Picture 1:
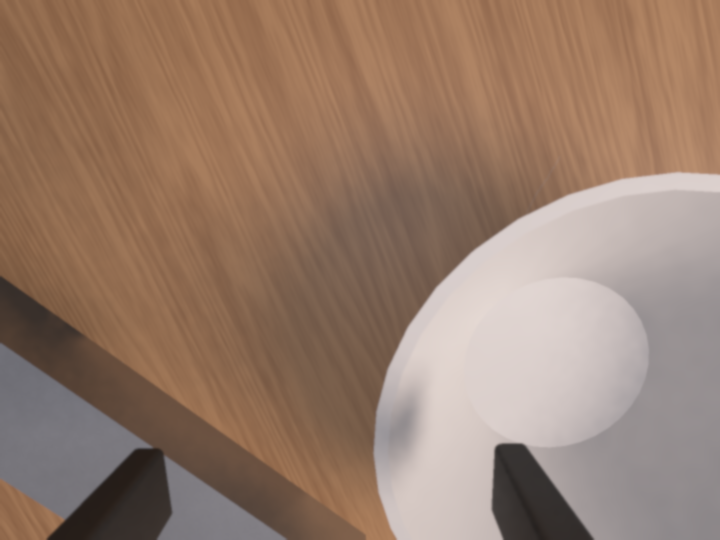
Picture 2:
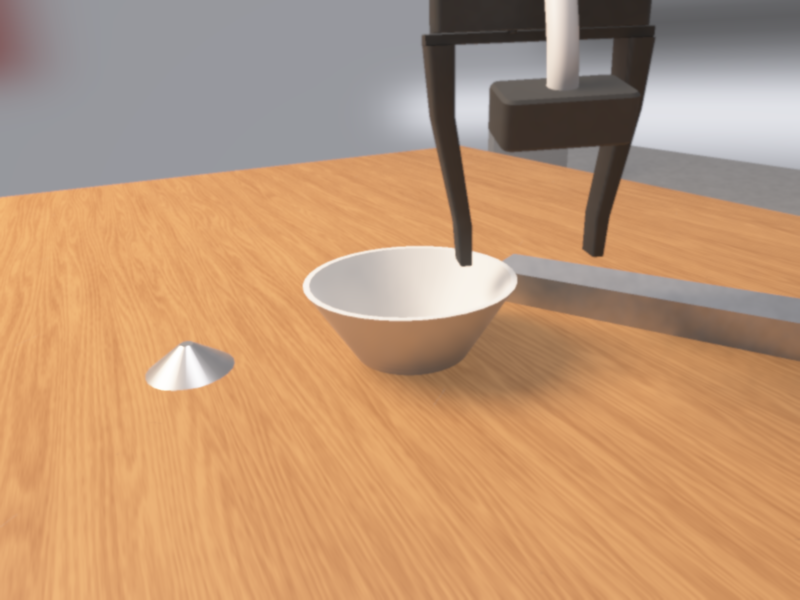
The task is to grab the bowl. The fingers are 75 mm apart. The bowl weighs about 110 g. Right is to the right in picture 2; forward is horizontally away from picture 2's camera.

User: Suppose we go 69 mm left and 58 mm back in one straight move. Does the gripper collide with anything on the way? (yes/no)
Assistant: no
